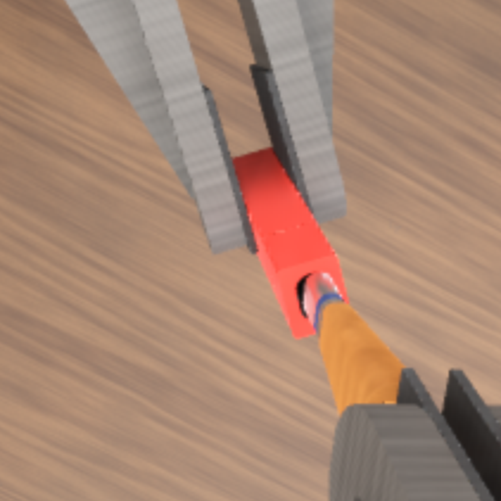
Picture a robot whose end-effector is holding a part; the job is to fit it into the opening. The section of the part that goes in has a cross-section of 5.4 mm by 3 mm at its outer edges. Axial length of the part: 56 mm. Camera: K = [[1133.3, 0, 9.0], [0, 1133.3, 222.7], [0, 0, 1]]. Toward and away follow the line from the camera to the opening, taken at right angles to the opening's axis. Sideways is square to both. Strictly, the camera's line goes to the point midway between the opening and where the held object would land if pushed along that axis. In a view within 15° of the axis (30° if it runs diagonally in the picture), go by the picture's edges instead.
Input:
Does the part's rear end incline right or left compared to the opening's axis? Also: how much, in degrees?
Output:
0 deg
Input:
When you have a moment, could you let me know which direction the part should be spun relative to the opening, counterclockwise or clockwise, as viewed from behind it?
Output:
Counterclockwise
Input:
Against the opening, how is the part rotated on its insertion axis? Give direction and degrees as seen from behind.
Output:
Clockwise 19°
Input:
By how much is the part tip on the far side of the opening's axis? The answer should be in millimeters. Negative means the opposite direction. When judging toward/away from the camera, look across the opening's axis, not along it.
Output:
-2
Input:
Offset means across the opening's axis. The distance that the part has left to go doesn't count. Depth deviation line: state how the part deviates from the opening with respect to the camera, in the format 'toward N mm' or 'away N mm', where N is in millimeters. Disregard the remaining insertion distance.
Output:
toward 2 mm
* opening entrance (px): (315, 297)
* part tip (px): (317, 292)
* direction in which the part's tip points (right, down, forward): [0.01, -0.40, 0.92]
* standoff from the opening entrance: 2 mm
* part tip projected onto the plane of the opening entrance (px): (313, 284)
